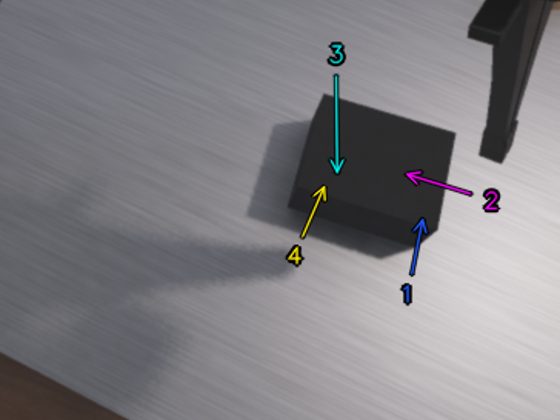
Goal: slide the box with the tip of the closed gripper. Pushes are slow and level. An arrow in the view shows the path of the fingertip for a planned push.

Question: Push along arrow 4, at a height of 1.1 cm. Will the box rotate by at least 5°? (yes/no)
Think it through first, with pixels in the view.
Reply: The push goes from (302, 236) to (324, 187).
In the view, it goes mostly up.
The center of mass is at (369, 170). Projected to the push's height, it's at (366, 175).
The push's line passes left of the center of mass.
Pushing up, left of the center of mass, turns it clockwise.
Answer: yes
